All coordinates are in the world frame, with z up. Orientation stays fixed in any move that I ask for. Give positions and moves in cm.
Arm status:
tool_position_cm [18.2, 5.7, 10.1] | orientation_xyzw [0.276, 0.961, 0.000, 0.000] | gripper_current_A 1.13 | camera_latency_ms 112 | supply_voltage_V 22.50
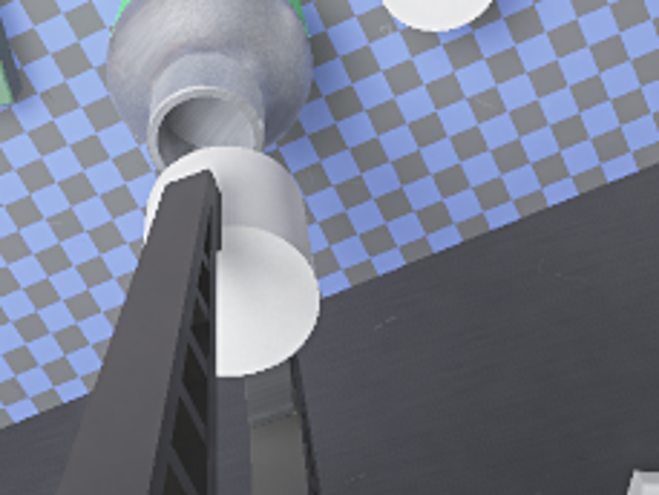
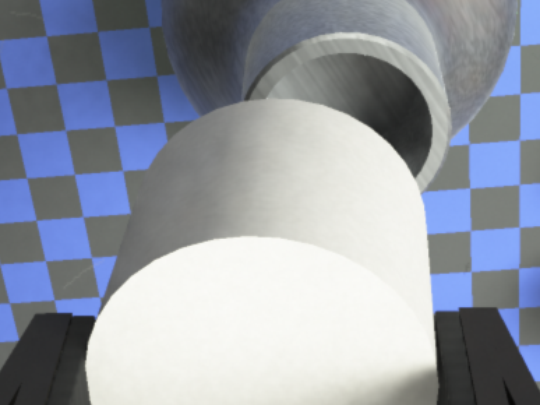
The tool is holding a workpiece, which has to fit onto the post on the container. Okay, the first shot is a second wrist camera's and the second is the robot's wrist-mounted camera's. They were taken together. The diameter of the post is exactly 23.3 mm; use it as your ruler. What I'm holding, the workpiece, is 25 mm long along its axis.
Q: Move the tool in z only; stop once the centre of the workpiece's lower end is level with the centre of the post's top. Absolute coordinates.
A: [18.2, 5.7, 8.3]
